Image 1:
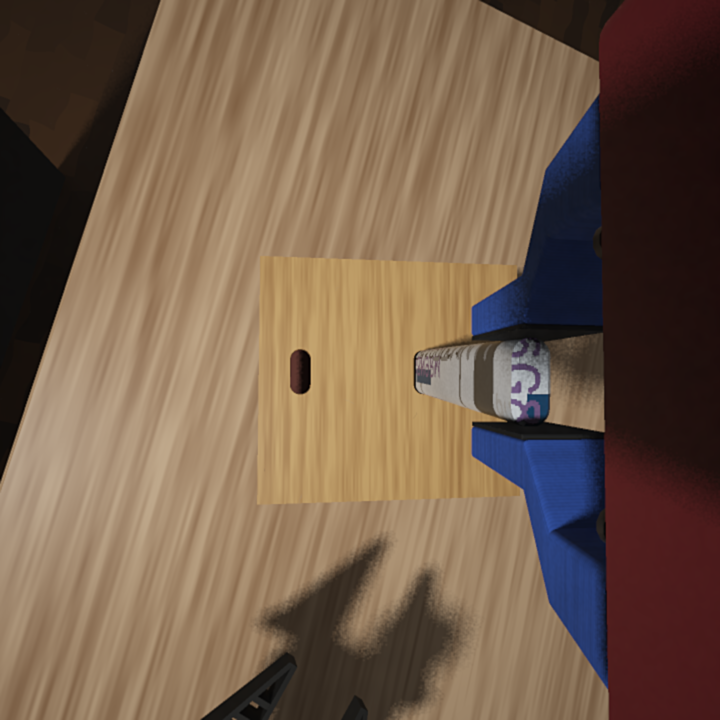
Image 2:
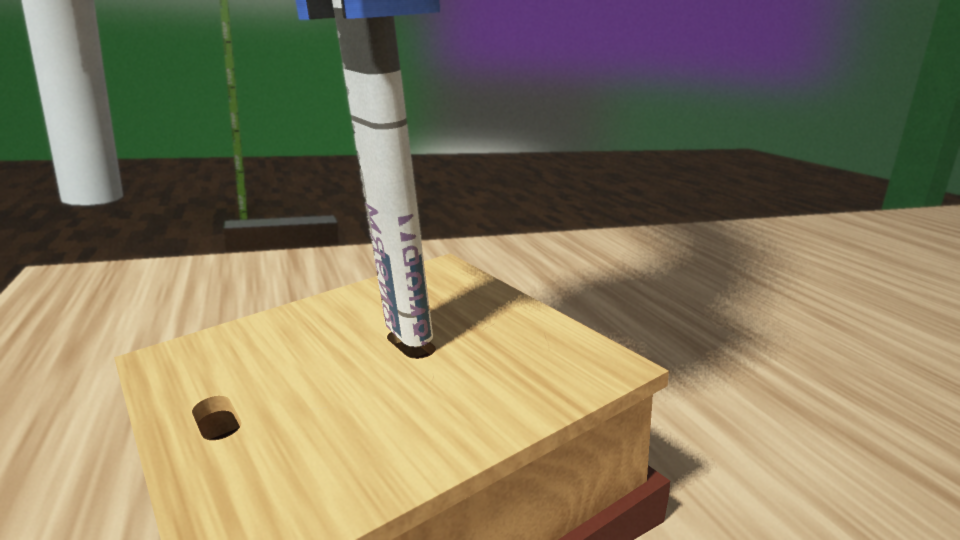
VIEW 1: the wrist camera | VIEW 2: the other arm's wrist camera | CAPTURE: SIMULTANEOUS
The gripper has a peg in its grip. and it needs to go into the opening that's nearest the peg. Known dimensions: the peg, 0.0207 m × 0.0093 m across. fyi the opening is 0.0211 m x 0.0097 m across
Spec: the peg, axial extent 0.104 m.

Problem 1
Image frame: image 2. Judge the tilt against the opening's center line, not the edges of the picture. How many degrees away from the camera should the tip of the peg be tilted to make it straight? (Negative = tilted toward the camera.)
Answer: -3°

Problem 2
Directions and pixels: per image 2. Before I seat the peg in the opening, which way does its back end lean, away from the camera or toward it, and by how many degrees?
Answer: Toward the camera, by 3 degrees.
